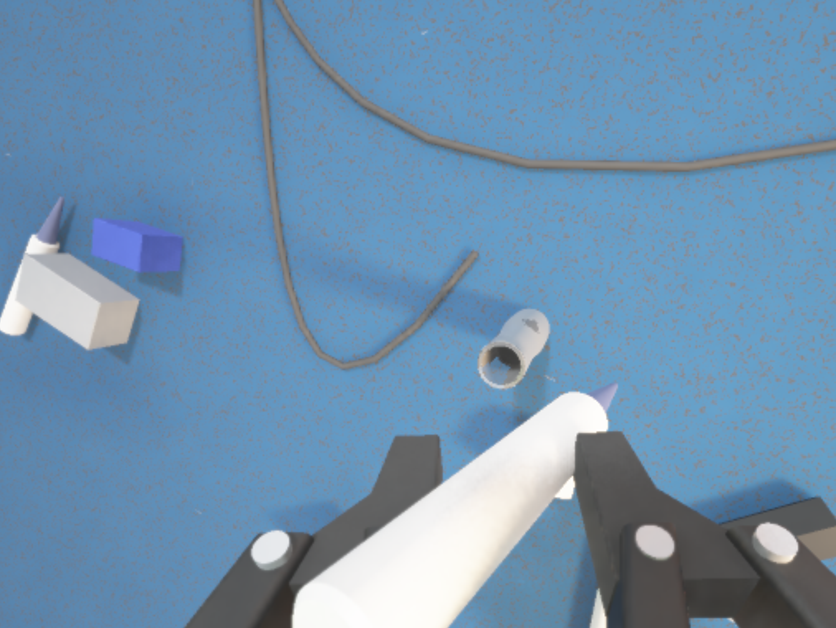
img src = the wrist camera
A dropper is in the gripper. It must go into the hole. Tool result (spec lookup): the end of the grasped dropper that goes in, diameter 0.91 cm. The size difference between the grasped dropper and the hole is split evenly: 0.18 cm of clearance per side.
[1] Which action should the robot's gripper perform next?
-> Swing the dropper's back end 18 degrees to the right, pivoting on its tip. Shift the dropper 33.5 mm to the left. Then slide it straight in.

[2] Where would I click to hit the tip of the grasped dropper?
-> (614, 385)

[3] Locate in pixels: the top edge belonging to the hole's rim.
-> (501, 345)

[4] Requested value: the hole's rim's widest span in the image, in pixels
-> 40 px

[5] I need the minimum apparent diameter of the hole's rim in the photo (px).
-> 38 px

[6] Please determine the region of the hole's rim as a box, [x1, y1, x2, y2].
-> [481, 345, 520, 385]

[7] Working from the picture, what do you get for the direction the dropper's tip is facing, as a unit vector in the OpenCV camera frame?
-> [0.53, -0.20, 0.83]

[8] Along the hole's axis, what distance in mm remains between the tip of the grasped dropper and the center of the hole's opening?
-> 12.4 mm

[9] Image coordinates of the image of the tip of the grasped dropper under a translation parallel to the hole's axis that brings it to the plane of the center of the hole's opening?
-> (611, 374)
